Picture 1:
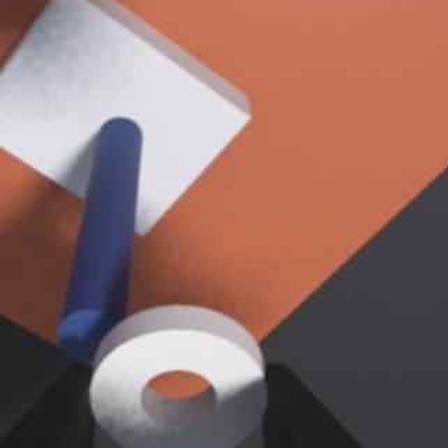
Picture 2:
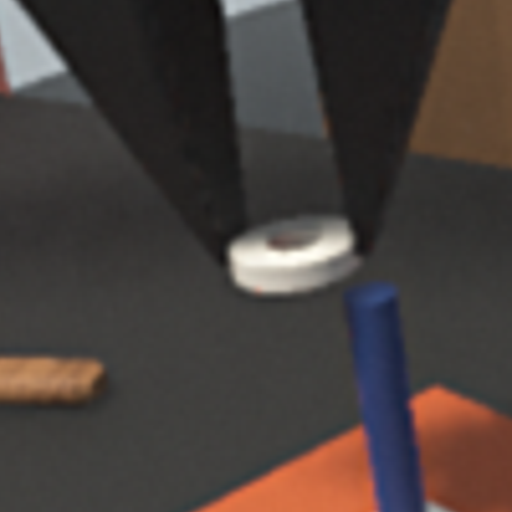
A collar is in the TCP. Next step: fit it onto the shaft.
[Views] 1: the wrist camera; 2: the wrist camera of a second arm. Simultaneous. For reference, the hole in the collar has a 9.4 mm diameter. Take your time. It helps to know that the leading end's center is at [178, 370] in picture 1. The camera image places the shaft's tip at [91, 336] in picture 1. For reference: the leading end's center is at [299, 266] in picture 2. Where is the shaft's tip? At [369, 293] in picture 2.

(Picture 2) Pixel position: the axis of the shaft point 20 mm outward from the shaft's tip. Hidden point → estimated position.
[352, 178]
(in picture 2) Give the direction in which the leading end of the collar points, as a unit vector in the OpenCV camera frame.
[0.14, 0.90, 0.42]
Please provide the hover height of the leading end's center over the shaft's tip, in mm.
5 mm
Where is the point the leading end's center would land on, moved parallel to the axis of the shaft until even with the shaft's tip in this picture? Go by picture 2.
[303, 293]
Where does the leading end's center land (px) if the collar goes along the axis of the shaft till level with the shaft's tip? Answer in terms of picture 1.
[178, 341]
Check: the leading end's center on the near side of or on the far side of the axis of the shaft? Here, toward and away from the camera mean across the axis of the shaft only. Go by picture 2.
Far side
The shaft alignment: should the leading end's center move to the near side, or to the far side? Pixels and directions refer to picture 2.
Near side
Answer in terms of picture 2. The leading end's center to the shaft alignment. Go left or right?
Right
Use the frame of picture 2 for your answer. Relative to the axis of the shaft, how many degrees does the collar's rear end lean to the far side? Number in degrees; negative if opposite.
0
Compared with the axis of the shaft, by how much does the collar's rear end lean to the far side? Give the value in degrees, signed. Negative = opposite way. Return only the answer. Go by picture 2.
0
